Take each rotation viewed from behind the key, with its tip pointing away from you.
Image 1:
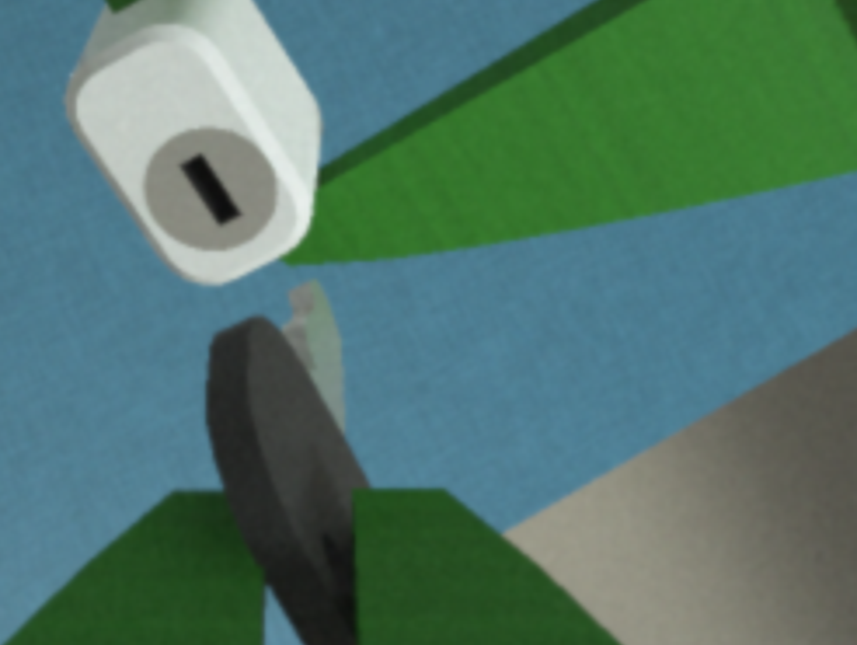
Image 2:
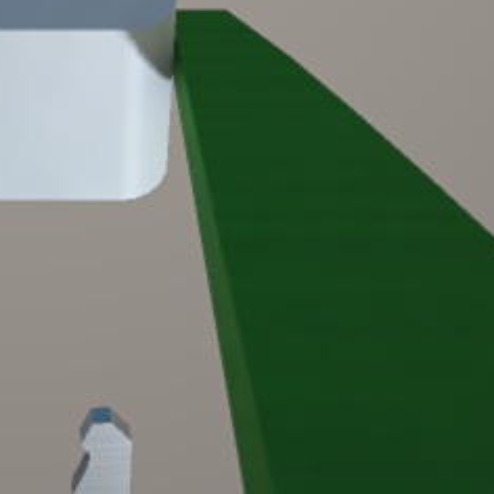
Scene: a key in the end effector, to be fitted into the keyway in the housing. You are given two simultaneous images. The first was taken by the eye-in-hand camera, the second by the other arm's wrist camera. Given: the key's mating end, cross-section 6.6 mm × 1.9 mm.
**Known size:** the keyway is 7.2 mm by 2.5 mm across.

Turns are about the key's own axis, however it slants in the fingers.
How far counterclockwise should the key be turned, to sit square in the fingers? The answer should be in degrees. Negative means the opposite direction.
-26
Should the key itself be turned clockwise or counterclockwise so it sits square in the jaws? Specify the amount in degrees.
26° clockwise
